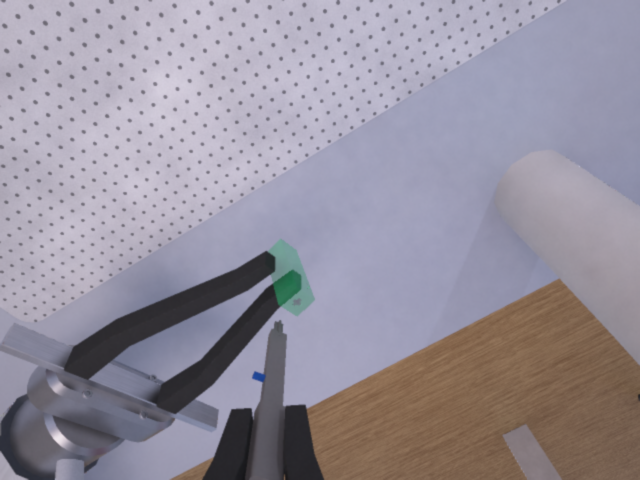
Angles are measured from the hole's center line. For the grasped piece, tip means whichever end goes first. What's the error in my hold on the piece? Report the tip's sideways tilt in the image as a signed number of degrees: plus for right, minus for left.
9°
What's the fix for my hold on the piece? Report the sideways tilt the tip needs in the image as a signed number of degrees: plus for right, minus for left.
-9°
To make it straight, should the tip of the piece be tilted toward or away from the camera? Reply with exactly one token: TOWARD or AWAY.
TOWARD
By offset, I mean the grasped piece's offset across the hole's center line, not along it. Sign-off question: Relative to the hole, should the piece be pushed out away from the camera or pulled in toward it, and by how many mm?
In toward the camera, 7.2 mm
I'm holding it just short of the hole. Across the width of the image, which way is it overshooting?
To the left.
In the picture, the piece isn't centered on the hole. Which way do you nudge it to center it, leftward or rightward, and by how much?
Rightward, 9.3 mm
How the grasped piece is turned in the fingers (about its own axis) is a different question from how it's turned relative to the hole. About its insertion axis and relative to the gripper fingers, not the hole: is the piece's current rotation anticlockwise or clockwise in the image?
clockwise
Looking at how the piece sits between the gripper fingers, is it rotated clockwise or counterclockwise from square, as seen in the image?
Clockwise
